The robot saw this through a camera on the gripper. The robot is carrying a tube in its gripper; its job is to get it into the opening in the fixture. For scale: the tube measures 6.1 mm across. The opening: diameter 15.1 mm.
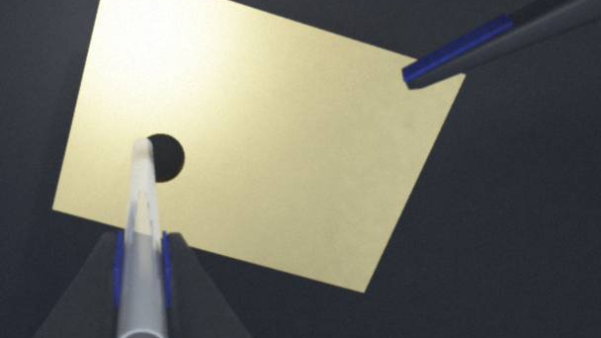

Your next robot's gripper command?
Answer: Shift the tube 5.4 mm right and 3.5 mm toward the bottom of the picture. Then push it straight in.

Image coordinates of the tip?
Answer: [142, 147]

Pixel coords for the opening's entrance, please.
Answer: [160, 158]

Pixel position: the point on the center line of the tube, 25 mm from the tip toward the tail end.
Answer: [142, 165]

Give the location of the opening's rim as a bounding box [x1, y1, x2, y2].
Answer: [135, 133, 185, 182]

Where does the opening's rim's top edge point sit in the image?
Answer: [160, 133]

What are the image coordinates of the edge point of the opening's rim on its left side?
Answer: [135, 158]

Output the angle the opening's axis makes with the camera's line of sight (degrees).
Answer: 12

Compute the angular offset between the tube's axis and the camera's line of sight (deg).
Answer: 11

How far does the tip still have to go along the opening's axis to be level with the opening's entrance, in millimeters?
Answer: Unclear when looking along the axis: probably 0 to 13 mm. A look from the side would help.

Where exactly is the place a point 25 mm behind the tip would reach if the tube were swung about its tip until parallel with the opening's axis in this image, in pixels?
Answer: [141, 165]

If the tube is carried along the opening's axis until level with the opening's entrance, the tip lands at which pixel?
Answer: [142, 146]

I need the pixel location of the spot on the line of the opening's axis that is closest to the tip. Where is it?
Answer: [160, 159]
